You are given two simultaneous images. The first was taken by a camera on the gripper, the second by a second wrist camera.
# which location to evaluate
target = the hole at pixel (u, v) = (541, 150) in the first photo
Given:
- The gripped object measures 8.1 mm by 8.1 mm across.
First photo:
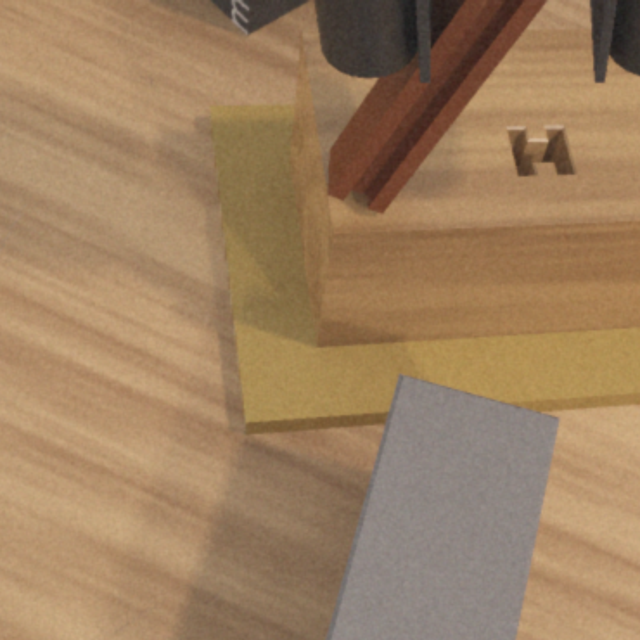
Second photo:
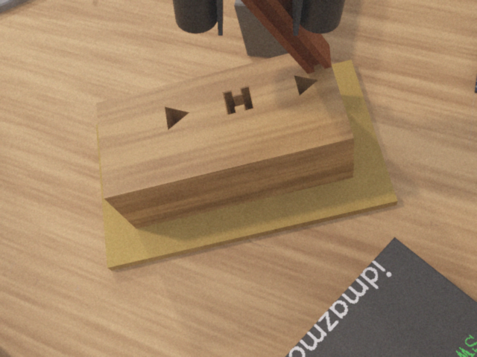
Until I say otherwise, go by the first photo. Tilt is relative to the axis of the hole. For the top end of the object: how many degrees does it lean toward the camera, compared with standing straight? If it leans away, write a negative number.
-8°
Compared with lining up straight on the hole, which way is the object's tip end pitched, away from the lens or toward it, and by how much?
Toward the lens, 8°
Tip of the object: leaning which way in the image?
Left
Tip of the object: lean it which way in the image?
Right
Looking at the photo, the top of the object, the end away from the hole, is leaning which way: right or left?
right
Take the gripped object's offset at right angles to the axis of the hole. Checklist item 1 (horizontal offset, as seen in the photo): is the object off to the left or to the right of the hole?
Left
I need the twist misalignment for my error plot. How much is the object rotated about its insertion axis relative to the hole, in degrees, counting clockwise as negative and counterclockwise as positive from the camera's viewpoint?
-10°
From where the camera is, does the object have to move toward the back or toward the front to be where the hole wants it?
back
